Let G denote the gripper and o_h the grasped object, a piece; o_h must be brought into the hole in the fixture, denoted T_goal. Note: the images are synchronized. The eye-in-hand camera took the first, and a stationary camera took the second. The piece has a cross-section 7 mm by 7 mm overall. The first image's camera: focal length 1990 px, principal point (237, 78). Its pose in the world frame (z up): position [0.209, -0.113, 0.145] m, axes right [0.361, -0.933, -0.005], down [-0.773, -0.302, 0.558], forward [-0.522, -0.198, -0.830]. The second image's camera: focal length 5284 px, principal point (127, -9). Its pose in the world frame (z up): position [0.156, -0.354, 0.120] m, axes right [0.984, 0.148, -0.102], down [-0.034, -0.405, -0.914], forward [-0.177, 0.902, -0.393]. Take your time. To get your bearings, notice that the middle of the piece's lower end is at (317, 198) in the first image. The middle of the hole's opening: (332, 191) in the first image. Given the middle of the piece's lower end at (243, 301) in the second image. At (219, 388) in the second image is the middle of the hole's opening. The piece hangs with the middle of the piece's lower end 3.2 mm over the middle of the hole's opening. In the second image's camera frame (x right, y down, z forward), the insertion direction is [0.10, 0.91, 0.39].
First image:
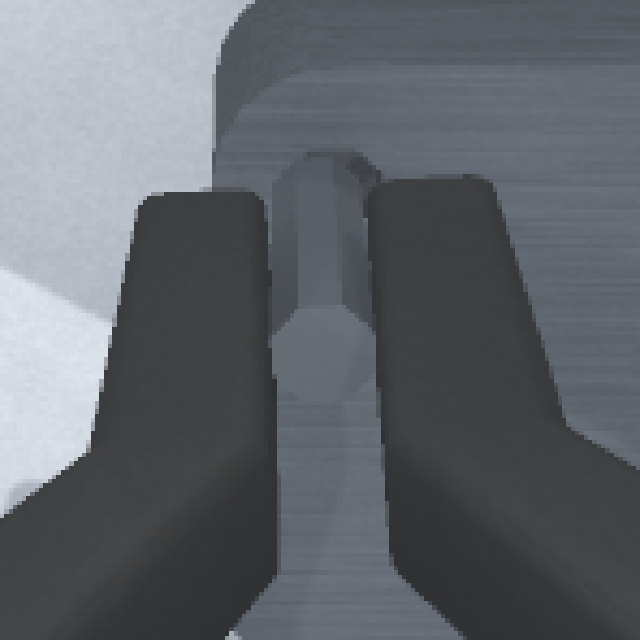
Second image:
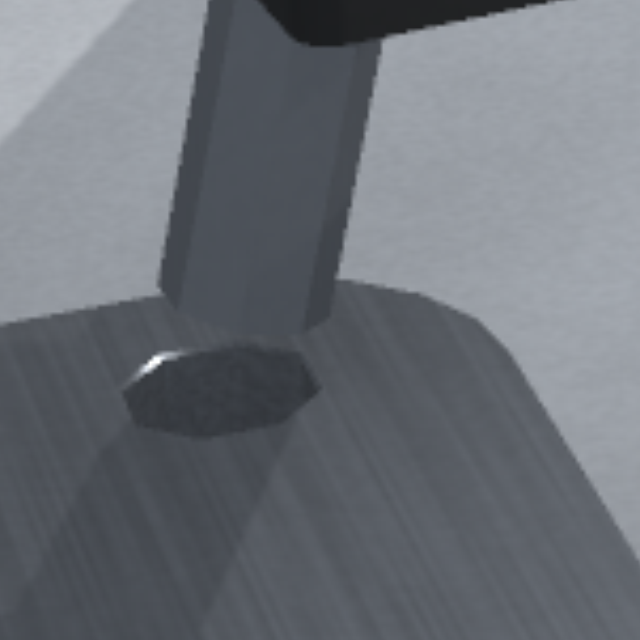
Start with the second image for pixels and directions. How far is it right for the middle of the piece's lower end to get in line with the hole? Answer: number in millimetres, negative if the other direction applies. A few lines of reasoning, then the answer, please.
Tip at (243, 301), hole at (219, 388)
Gap along the axis ≈ 3.2 mm
Pushed straight in, it lands at (250, 367)
Its miss has a component of 33.2 px right
Scale that way ≈ 23.23 px/mm
Offset = 33.2 / 23.23 = 1.4 mm
So: -1.4
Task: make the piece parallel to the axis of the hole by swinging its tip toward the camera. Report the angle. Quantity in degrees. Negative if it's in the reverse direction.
-4
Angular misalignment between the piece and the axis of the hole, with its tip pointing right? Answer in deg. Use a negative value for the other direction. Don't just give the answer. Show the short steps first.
Tip at (243, 301)
10 mm back along its center line: (283, 85)
If it were straight, that would be at (221, 90)
The difference has a component of 63.0 px right
At about 23.65 px/mm, that's 63.0 / 23.65 = 2.7 mm
Its tail end leans asin(2.7 / 10) = 16° that way, so its tip points left
So: -16
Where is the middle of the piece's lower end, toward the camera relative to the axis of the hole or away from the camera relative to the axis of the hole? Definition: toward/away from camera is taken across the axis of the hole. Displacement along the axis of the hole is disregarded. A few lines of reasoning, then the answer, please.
The second image: tip at (243, 301), hole at (219, 388)
The first image: tip at (317, 198), hole at (332, 191)
Let g be the gap along the axis, d the offset away from the second image's camera, and s the offset to the right in the second image
s ≈ 1.4 mm
In the second image it looks 3.6 mm out along the axis: 0.89 g + 0.46 d = 3.6
In the first image it looks -1.2 mm across the axis (right is positive): -0.97 d + 0.26 s = -1.2
Solving: g = 3.2 mm, d = 1.6 mm
So: away
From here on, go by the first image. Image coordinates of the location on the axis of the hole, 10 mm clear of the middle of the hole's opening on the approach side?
(336, 269)
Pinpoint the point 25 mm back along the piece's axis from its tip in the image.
(323, 332)
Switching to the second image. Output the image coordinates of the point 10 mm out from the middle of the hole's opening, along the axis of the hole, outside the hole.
(196, 179)
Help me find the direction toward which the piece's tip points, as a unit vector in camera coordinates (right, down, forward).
[-0.16, 0.93, 0.32]
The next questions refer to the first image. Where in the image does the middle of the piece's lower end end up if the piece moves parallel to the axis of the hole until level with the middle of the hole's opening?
(315, 174)
